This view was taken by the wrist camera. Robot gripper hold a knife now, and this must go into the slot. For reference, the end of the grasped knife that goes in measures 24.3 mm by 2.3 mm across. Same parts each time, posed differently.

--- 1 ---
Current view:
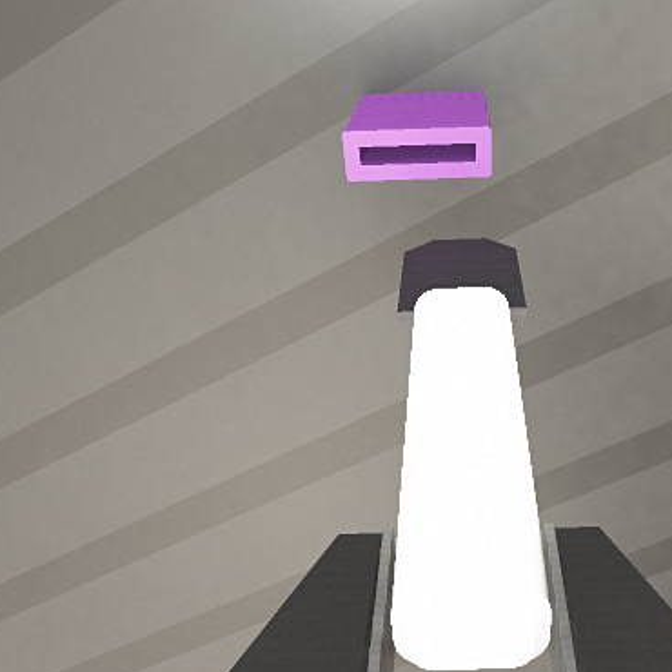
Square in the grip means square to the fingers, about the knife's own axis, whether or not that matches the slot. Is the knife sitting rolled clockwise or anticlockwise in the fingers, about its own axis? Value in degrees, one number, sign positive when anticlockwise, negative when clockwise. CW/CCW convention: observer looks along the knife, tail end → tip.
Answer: 0

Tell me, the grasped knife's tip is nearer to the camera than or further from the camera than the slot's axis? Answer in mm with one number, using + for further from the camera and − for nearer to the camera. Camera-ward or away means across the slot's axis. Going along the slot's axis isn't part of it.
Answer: 16.5

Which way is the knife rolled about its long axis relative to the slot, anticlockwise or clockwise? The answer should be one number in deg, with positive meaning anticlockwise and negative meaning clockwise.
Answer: 0

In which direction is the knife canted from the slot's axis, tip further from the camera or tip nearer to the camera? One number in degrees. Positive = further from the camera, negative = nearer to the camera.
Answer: -2

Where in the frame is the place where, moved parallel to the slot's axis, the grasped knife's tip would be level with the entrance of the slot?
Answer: (459, 230)

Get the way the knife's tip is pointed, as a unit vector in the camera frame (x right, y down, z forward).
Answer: [-0.01, -0.59, 0.81]

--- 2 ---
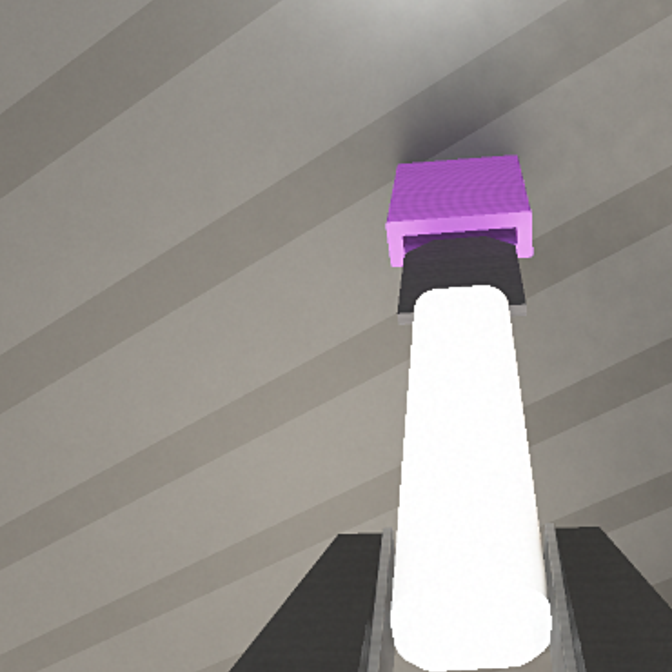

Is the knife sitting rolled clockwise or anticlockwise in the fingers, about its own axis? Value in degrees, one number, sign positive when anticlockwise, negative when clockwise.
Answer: 2

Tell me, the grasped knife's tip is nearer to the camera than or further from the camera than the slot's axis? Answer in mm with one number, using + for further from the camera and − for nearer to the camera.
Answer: 0.1

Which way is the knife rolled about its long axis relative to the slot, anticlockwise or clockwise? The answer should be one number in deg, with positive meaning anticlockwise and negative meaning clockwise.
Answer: 0

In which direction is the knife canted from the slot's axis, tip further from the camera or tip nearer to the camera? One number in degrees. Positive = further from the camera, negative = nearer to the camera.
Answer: 0

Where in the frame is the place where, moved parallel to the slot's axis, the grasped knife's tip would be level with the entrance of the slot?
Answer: (459, 240)

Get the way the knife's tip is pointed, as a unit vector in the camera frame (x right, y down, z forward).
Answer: [-0.01, -0.59, 0.81]

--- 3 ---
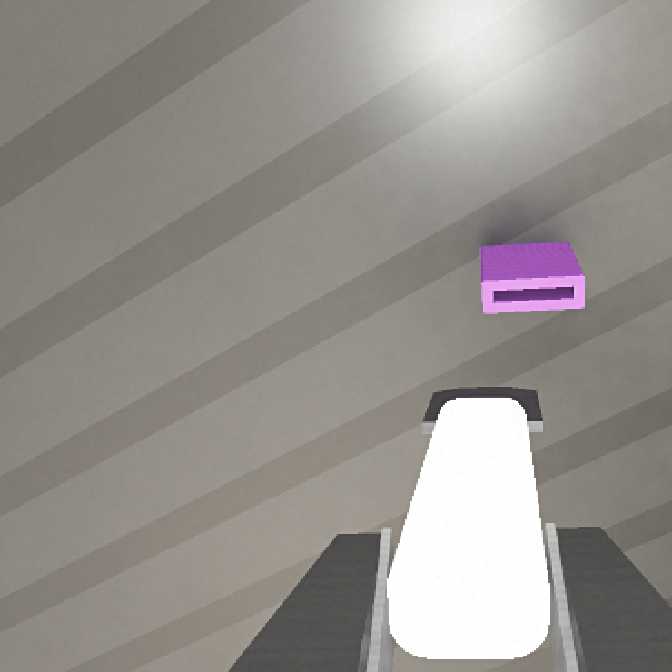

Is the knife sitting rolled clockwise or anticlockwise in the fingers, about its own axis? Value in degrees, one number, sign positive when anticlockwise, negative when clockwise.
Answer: 0

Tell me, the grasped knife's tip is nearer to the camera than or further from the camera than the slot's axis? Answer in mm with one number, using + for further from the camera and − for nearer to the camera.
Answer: 0.6

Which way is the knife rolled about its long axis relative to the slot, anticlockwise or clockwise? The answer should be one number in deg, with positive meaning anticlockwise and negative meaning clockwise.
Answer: -2

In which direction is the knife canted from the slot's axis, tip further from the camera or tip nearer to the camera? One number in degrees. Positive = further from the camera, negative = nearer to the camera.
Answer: 12

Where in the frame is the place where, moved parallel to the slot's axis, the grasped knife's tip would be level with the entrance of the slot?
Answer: (482, 303)

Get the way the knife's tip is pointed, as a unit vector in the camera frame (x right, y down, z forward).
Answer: [0.05, -0.27, 0.96]

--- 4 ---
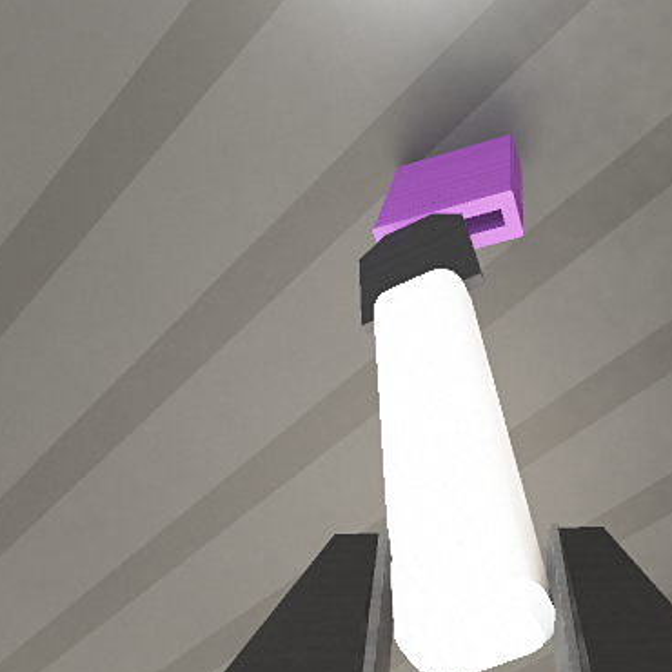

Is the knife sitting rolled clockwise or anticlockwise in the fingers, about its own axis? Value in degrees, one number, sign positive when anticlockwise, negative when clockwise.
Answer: 21

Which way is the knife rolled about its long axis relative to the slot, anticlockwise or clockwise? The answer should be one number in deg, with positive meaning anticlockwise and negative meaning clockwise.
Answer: 6

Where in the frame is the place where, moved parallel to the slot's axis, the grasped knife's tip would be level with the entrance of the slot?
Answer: (410, 224)

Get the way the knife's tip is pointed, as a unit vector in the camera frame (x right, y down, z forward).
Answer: [-0.12, -0.61, 0.78]

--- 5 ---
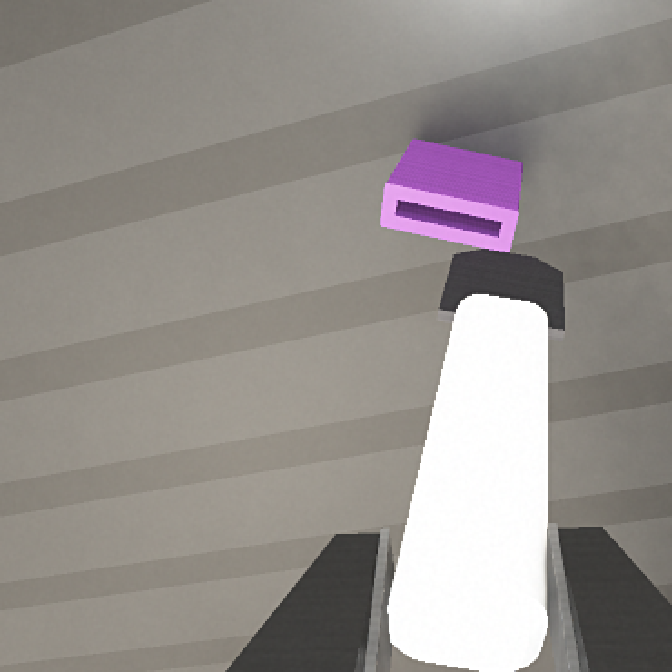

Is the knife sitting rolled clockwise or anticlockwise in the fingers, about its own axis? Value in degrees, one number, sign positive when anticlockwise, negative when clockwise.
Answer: -10

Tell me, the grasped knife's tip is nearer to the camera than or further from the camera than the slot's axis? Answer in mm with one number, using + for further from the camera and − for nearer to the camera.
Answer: 0.0

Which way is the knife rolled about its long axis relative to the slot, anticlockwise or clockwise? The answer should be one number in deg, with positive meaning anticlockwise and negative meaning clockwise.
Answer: 3

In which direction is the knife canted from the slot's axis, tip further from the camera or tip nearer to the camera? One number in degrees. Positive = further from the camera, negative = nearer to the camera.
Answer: 0

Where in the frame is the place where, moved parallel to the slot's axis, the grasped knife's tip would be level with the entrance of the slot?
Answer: (511, 233)

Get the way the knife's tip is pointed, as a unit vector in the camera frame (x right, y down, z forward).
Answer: [0.09, -0.56, 0.82]

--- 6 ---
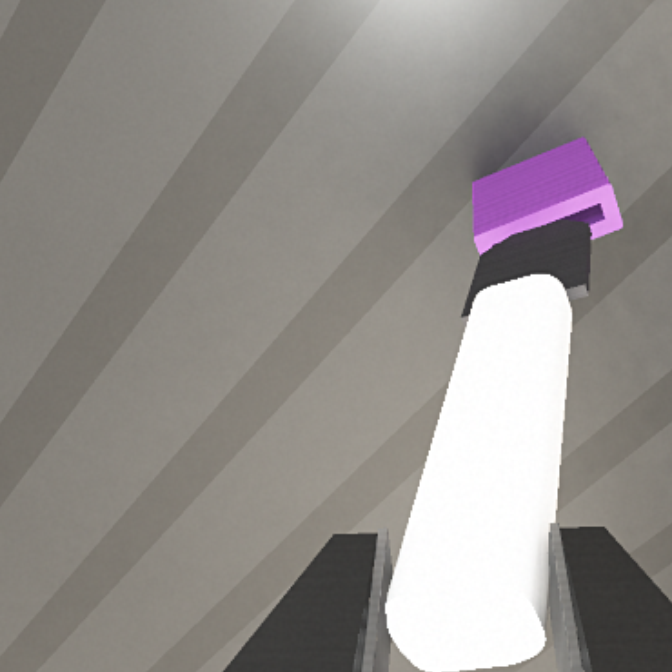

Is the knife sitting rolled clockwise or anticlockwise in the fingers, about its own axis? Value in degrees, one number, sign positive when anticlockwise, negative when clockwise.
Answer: 19

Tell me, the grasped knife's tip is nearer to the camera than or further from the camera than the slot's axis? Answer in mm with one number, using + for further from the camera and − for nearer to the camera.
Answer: -2.6

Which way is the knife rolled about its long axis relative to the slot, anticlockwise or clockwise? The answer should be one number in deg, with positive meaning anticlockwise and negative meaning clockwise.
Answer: -2

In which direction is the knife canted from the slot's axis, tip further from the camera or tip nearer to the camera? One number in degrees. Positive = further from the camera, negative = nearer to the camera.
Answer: -1

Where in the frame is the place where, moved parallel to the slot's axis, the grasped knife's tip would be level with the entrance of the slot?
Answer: (536, 224)

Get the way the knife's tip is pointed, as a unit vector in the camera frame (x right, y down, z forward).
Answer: [0.15, -0.61, 0.78]

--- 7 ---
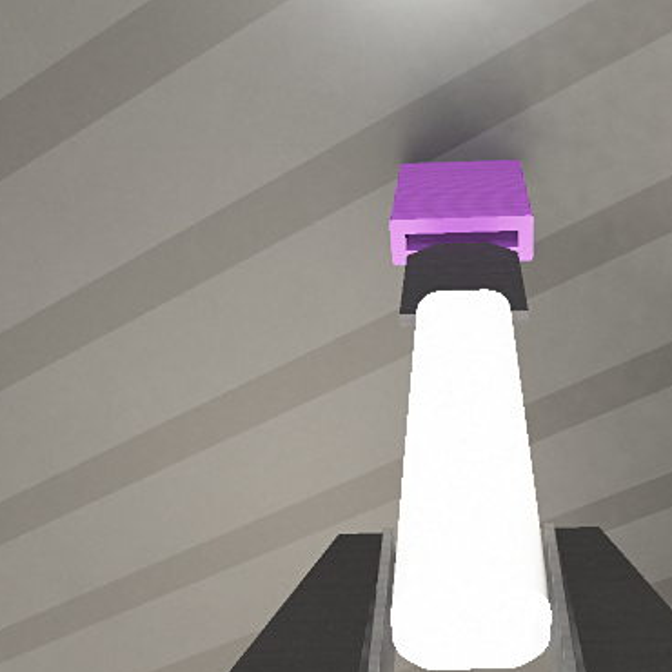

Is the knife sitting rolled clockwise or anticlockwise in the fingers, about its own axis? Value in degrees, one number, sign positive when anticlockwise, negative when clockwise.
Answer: 0

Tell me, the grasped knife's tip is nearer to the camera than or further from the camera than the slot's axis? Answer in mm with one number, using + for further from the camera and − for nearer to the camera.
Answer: 0.0

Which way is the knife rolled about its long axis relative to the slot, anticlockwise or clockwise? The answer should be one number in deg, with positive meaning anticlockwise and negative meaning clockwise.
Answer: 0

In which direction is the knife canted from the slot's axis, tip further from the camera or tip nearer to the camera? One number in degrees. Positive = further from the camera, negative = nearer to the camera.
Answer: 0

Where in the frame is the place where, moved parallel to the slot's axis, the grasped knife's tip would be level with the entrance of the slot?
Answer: (462, 240)

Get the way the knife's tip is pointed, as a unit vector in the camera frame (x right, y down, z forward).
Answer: [-0.01, -0.58, 0.81]
